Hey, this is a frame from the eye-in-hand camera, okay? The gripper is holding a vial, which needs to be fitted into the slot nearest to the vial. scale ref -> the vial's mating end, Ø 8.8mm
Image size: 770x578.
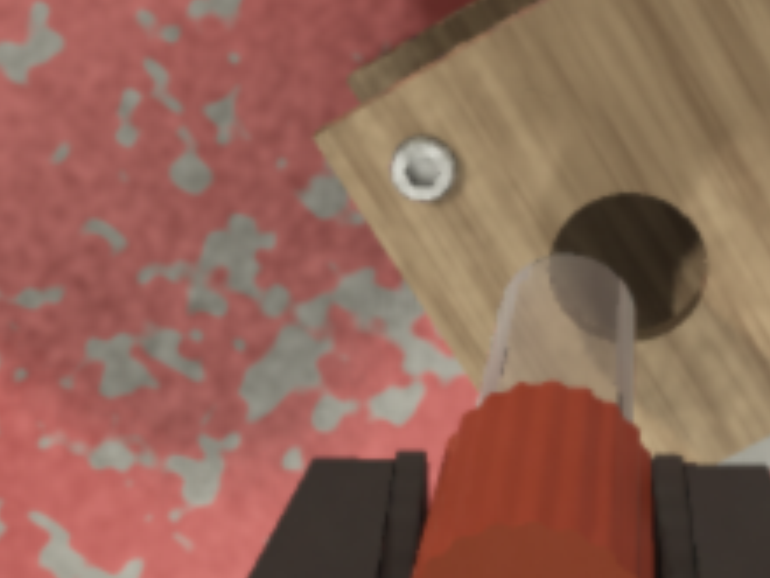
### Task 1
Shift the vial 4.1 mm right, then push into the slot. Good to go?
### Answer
No. Tilt the vial's rear end 2° right, pivoting on its tip. Then make that move, and guide it straight in.
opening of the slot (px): (628, 268)
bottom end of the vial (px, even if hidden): (567, 312)
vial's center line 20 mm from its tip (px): (550, 454)
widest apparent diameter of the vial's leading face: 122 px
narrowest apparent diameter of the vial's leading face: 113 px
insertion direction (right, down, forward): [0.04, -0.30, 0.95]
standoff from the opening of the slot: 7.9 mm
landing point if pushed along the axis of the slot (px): (569, 269)
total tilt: 2°
